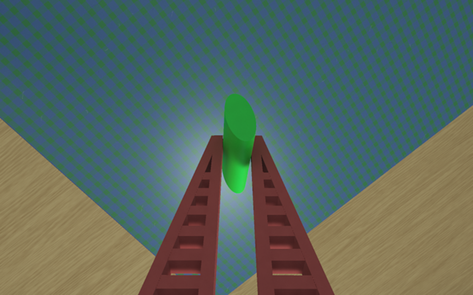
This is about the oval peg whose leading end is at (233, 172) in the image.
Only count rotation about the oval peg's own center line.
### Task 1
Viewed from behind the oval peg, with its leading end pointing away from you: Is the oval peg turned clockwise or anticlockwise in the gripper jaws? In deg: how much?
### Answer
13 degrees anticlockwise
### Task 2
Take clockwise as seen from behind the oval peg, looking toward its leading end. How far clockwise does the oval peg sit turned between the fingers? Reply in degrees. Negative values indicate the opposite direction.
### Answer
-13
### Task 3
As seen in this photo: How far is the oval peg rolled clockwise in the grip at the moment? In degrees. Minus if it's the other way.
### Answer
-13
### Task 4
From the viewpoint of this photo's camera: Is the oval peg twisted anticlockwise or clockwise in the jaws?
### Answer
anticlockwise
